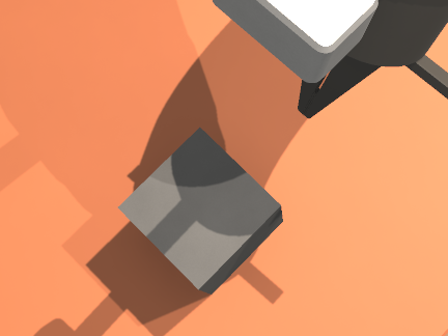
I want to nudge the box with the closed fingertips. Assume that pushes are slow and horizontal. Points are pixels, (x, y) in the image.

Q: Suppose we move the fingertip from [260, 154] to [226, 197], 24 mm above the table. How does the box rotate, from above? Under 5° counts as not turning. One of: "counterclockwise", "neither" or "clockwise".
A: neither
